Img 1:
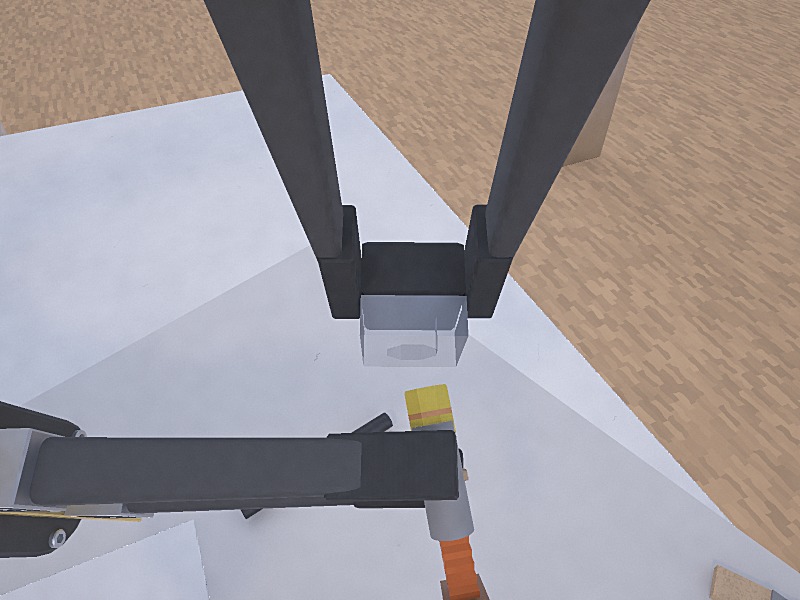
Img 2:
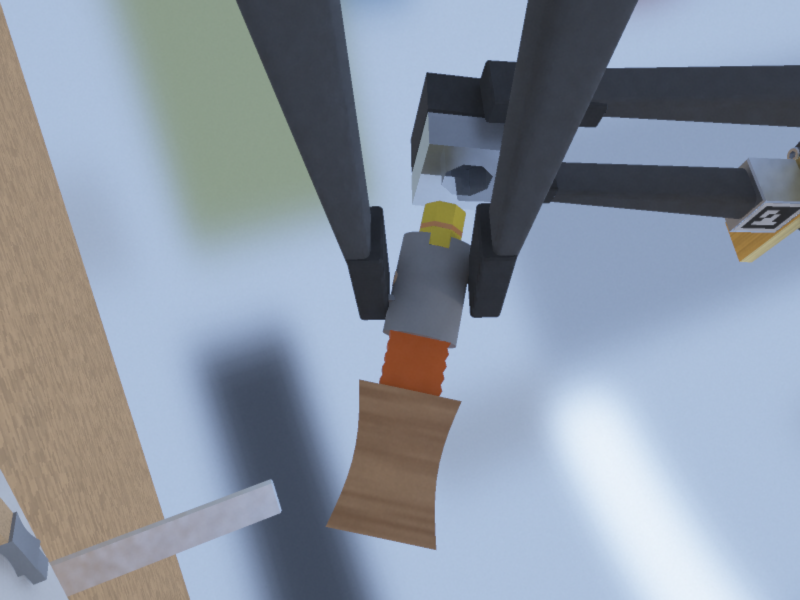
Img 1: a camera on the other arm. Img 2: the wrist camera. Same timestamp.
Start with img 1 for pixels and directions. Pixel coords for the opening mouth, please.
(411, 352)

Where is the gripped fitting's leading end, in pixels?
(425, 388)

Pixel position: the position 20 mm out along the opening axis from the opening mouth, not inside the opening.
(412, 437)

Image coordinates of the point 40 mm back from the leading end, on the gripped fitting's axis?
(458, 562)

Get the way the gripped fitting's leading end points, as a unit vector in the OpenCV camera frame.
[-0.18, -0.96, 0.21]

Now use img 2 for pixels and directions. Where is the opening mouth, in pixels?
(467, 180)

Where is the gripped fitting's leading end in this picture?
(444, 211)

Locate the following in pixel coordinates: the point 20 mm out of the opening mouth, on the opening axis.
(472, 249)

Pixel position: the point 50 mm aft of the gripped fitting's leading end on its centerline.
(405, 410)

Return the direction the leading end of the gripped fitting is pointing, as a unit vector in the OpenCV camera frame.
[0.20, -0.94, 0.29]

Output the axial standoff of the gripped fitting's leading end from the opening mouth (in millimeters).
7 mm

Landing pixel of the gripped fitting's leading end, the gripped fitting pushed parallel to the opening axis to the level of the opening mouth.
(443, 187)

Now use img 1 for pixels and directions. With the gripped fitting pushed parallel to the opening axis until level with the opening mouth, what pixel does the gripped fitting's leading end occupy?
(424, 359)

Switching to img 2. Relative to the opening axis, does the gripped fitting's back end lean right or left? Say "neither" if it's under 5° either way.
Left

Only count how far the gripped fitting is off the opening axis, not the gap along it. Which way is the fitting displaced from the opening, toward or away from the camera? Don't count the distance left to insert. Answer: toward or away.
away

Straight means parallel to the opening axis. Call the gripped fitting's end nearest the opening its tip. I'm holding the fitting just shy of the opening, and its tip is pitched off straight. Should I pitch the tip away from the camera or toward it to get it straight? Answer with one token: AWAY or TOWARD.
AWAY

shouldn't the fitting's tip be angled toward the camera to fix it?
no
